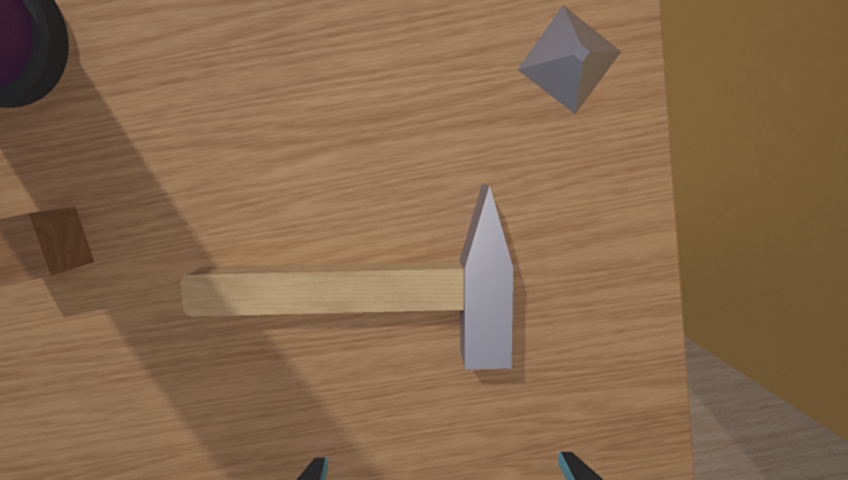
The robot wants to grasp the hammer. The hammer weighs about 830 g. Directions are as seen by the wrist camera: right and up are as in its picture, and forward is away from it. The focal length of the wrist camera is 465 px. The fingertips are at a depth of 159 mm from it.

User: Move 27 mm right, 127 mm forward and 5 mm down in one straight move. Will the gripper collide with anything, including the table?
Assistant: No

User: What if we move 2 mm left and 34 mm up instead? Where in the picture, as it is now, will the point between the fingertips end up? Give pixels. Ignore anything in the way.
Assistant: (437, 361)
